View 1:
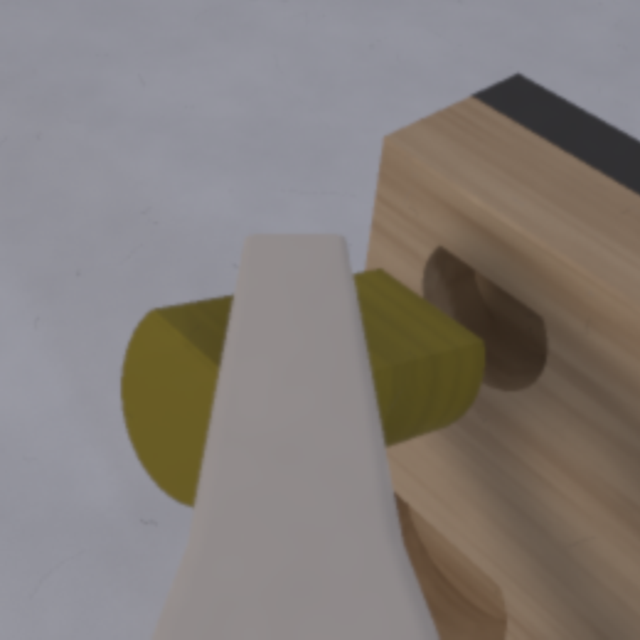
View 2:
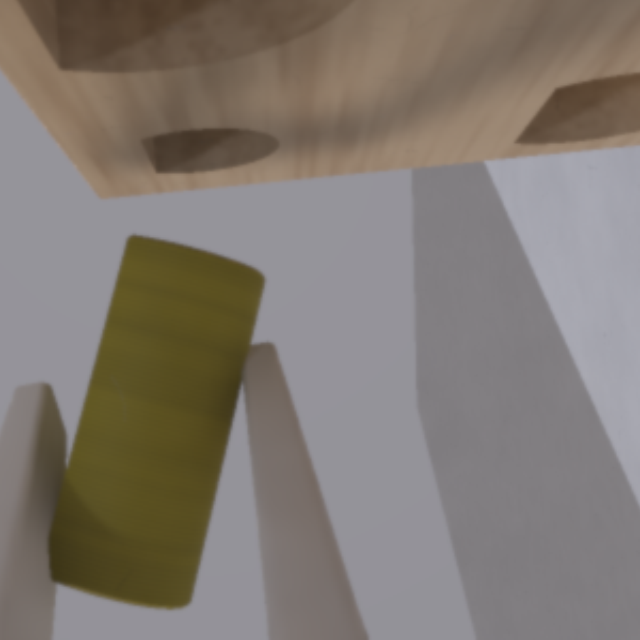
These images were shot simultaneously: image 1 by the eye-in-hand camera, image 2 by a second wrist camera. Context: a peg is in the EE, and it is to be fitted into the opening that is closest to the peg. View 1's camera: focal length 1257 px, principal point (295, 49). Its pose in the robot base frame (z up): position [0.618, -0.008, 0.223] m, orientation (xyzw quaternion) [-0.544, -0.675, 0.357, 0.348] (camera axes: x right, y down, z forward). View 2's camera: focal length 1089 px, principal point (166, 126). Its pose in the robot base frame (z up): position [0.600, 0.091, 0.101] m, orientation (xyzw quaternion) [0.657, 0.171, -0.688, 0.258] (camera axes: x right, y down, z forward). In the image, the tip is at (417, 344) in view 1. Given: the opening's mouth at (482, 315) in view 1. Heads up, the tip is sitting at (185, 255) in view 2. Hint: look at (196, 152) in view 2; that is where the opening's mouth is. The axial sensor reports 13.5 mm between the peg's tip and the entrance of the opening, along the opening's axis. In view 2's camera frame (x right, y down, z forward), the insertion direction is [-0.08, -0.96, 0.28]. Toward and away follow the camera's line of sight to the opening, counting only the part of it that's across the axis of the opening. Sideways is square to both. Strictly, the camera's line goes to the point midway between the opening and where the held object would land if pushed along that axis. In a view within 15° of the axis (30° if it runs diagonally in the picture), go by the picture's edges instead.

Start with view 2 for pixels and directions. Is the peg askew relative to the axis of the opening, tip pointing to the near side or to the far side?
near side
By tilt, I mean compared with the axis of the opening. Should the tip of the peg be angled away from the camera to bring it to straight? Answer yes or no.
yes
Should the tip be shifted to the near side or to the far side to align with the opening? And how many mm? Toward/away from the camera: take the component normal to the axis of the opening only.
0.1 mm to the near side
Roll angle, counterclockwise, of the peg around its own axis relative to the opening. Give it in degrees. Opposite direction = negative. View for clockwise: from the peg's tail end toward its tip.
2
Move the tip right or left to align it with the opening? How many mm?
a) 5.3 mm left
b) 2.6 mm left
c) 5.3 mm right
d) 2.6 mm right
d
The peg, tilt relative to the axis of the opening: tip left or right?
right
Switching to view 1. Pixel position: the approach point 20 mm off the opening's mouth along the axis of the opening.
(379, 381)
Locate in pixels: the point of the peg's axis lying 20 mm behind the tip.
(312, 370)
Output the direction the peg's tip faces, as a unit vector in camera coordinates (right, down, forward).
[0.68, 0.02, 0.73]
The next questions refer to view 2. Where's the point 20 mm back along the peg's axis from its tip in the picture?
(146, 411)
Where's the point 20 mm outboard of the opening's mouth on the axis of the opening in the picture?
(209, 304)
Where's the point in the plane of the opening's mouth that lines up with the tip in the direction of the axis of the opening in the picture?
(176, 154)
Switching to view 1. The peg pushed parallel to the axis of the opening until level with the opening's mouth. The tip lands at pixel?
(485, 301)
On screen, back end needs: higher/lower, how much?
Lower, 11°
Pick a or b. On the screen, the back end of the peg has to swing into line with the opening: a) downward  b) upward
a
